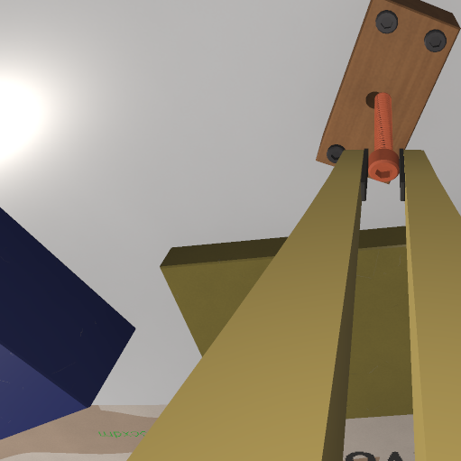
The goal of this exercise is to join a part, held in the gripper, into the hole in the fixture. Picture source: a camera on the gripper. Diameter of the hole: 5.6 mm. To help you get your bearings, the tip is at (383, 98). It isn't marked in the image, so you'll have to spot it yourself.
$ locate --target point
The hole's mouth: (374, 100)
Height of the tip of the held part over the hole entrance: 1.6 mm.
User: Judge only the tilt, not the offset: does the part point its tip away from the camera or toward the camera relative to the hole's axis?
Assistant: Toward
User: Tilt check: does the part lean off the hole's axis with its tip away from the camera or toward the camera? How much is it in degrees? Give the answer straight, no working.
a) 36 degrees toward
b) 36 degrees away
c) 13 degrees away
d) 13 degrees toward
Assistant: d
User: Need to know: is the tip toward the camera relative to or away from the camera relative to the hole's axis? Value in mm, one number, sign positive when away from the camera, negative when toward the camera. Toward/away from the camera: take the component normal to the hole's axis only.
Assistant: -1.3
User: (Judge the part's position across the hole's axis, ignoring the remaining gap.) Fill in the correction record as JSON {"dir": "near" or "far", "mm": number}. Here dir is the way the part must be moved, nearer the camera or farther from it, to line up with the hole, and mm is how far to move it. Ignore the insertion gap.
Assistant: {"dir": "far", "mm": 1.3}
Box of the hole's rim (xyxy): [365, 91, 384, 108]
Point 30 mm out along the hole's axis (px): (371, 148)
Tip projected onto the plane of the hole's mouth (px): (383, 96)
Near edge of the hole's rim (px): (375, 91)
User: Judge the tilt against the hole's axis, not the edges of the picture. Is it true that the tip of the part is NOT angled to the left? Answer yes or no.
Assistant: no
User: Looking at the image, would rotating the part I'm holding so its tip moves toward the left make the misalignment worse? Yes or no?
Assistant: Yes
